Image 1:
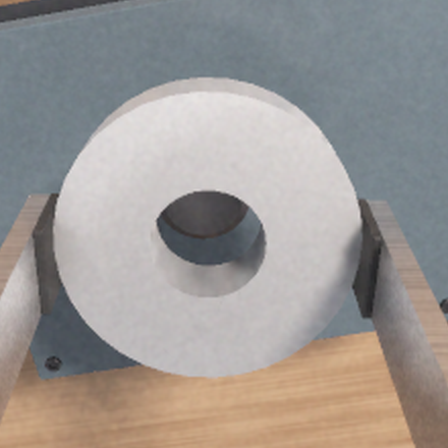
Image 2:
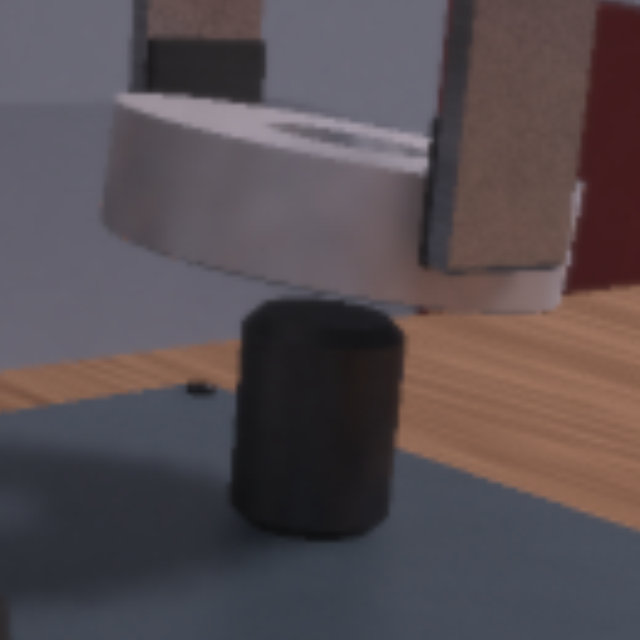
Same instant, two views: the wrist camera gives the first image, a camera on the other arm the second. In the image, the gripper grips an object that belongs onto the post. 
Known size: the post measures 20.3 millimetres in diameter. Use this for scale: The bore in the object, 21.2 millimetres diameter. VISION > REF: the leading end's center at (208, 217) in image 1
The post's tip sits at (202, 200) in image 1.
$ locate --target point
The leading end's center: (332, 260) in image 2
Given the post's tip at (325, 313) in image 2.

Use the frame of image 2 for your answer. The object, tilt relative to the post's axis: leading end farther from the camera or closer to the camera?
closer

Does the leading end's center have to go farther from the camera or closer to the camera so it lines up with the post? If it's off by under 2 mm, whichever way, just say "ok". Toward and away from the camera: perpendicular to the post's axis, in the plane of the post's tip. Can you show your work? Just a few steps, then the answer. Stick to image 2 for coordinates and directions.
Image 2: leading end at (332, 260), post at (325, 313)
Image 1: leading end at (208, 217), post at (202, 200)
Let g be the gap along the axis, d the offset away from image 2's camera, and s the offset to the right in image 2
s ≈ 0.2 mm
In image 2 it looks 6.3 mm out along the axis: 0.98 g + 0.21 d = 6.3
In image 1 it looks 1.3 mm across the axis (right is positive): -0.82 d + 0.58 s = 1.3
Solving: g = 6.7 mm, d = -1.4 mm
Answer: ok

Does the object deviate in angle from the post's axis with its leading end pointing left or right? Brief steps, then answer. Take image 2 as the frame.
Leading end at (332, 260)
10 mm back along its center line: (345, 177)
If it were straight, that would be at (339, 177)
The difference has a component of 6.6 px right
At about 8.4 px/mm, that's 6.6 / 8.4 = 0.8 mm
Its tail end leans asin(0.8 / 10) = 5° that way, so its leading end points left
Answer: left
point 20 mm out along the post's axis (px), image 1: (201, 246)
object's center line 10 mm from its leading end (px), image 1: (208, 236)
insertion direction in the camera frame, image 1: [-0.01, -0.45, 0.89]
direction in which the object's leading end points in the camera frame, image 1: [-0.01, -0.36, 0.93]
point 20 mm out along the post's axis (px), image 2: (339, 148)
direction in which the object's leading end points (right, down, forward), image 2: [-0.19, 0.94, 0.30]
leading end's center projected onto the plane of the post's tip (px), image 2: (327, 316)
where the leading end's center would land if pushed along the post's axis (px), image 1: (208, 203)
